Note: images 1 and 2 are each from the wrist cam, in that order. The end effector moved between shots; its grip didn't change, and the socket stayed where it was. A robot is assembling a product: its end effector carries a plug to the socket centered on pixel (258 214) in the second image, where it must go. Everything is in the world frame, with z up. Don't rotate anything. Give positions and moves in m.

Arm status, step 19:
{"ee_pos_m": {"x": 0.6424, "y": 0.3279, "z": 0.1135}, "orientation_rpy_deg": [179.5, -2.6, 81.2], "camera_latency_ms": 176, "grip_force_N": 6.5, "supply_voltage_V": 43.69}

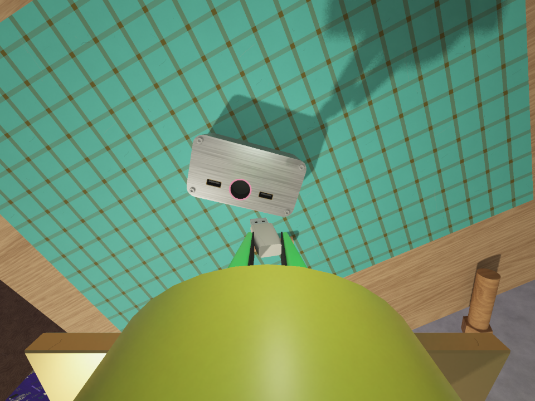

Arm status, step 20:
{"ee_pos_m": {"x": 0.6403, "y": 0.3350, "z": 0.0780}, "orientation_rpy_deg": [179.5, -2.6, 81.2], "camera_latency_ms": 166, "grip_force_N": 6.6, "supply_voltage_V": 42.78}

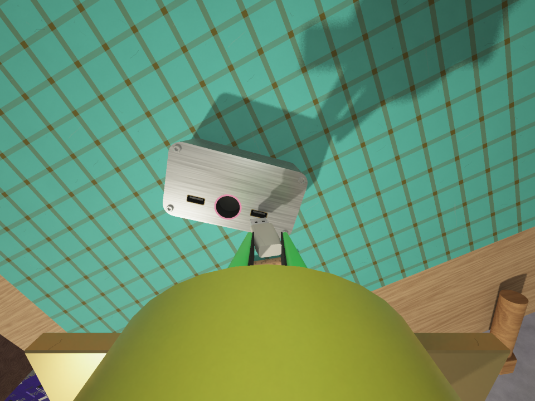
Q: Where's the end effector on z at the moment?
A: 0.0780
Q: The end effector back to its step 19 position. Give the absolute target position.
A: {"x": 0.6424, "y": 0.3279, "z": 0.1135}
